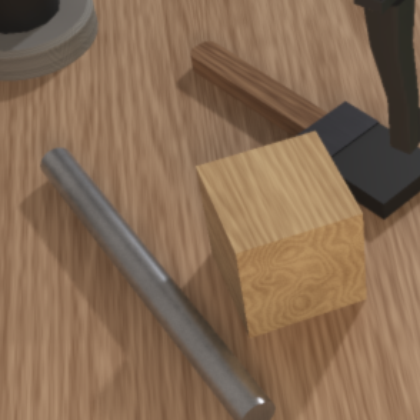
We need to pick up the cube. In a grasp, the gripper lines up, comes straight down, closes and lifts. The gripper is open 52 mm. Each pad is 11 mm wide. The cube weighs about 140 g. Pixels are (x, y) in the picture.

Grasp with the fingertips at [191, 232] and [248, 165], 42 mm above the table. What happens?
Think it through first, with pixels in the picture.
Way in: clear.
The fingers overlap it by 19 mm from their tips.
They meet a corner or a slope.
That's too steep for friction to hold.
Answer: It slips out as the fingers close.
